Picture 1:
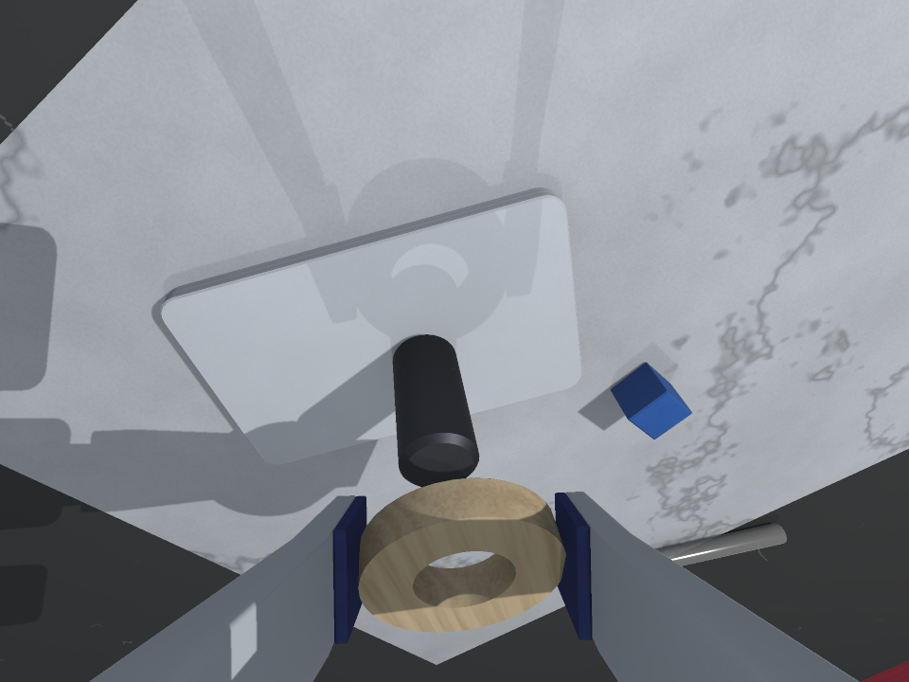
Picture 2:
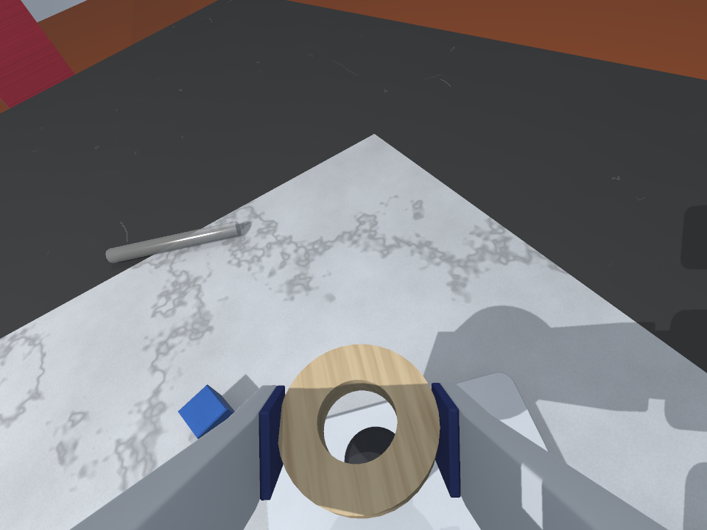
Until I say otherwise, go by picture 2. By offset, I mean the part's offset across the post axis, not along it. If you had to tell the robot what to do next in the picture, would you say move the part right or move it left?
I'd say move it right.
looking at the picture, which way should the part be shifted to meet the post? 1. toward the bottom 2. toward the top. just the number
1
